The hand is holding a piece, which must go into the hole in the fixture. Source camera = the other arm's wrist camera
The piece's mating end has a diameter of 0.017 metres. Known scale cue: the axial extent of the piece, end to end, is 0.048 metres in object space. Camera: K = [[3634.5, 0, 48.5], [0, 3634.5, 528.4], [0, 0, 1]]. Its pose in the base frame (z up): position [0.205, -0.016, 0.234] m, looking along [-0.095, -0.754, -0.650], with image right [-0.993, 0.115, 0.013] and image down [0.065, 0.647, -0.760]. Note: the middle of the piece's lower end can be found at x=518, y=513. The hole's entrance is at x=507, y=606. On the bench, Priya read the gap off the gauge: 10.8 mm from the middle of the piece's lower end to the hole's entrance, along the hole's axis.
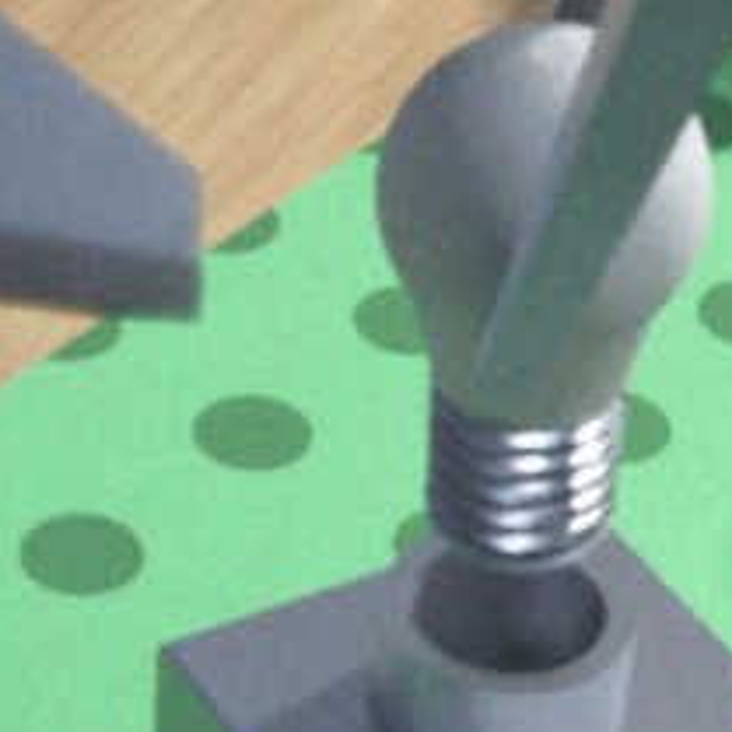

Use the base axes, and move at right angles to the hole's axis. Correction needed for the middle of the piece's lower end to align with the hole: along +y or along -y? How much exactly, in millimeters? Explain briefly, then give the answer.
Move right ≈ 0.1 mm, along [-0.96, 0.29, 0.00]
Move farther from the camera ≈ -0.2 mm, along [-0.29, -0.96, 0.00]
y: 0.1 × 0.29 + -0.2 × -0.96 = 0.2 mm
=> 0.2 mm +y
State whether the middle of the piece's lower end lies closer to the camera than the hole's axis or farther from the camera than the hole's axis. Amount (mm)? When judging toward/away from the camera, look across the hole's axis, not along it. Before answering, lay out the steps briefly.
Leading end at x=518, y=513, hole at x=507, y=606
Gap along the axis ≈ 10.8 mm
Pushed straight in, it lands at x=506, y=605
Its miss has a component of 1.2 px farther from the camera
Scale that way ≈ 7.35 px/mm
Offset = 1.2 / 7.35 = 0.2 mm
=> 0.2 mm farther
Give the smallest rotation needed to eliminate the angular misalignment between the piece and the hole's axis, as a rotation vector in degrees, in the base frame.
[0, -2, 0]
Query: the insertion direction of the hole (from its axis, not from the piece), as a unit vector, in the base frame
[0.00, 0.00, -1.00]
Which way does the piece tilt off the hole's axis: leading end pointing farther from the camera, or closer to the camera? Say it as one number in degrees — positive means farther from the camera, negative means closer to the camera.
1
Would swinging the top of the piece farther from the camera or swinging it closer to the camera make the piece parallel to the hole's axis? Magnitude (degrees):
1 degree farther
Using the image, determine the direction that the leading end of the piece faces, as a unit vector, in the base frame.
[-0.04, 0.00, -1.00]
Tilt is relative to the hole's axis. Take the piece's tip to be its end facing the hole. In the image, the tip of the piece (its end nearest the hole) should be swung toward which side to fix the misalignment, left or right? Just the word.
left
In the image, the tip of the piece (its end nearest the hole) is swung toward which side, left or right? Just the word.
right
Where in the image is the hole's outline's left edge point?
x=407, y=593
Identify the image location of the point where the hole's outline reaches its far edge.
x=515, y=542
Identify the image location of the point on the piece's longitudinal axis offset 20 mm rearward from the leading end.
x=531, y=334
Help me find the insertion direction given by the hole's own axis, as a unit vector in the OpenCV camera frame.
[-0.01, 0.76, 0.65]
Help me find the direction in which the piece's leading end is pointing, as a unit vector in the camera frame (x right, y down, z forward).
[0.03, 0.75, 0.66]
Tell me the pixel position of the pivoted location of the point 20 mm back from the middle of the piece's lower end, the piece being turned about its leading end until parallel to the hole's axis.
x=541, y=332
